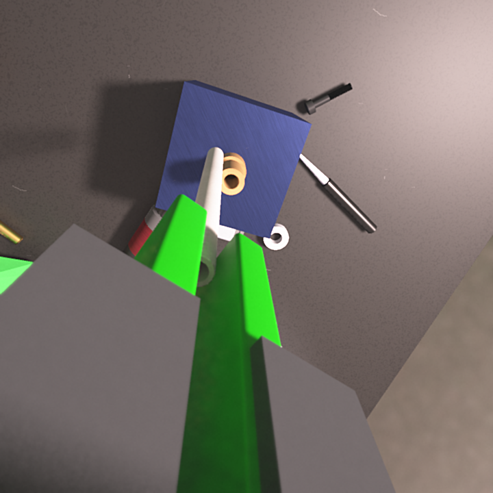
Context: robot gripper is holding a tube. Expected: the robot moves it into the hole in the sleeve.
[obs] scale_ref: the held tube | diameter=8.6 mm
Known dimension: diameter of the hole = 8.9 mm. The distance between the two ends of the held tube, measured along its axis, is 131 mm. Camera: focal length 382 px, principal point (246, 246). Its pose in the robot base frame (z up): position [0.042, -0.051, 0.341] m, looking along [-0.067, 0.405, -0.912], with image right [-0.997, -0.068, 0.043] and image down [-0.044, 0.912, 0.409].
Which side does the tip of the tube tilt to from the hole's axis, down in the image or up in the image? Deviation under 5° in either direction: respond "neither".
neither

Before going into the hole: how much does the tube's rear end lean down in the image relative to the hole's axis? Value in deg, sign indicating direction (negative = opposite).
1

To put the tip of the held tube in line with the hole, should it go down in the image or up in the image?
Down

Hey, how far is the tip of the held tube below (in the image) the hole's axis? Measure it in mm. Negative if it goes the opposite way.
-16.9

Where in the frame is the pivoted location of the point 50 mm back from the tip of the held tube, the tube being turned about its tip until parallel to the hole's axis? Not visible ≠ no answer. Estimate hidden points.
(211, 177)

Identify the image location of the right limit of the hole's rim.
(238, 181)

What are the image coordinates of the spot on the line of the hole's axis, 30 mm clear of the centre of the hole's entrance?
(231, 196)

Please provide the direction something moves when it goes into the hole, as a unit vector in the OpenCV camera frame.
[-0.04, -0.41, 0.91]

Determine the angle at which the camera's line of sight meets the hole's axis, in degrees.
15°

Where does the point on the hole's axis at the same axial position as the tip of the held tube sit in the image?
(231, 185)

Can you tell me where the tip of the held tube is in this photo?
(215, 155)

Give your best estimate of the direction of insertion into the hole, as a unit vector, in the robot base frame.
[0.00, 0.00, -1.00]

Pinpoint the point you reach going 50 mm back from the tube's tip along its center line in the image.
(211, 179)

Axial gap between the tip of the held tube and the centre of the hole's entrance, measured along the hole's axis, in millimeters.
Unclear from nearly end-on: probably 0 to 24 mm. A look from the side would help.

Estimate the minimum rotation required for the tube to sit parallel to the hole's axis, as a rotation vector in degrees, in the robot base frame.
[1, 0, 0]

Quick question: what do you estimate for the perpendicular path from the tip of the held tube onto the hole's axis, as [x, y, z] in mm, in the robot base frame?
[-9.5, 16.3, 0.0]

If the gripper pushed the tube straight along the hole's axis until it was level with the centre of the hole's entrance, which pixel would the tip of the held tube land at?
(215, 152)

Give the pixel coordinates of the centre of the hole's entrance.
(231, 181)
